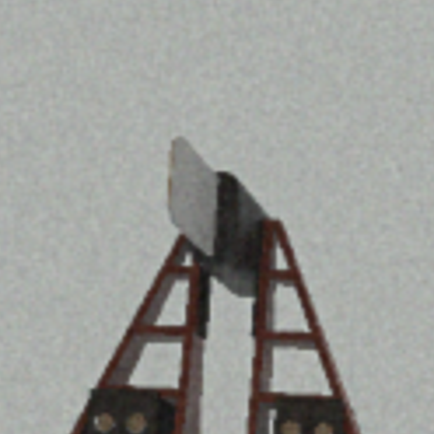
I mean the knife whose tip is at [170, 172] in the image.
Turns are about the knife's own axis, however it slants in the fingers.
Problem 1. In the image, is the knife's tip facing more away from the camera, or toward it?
Toward
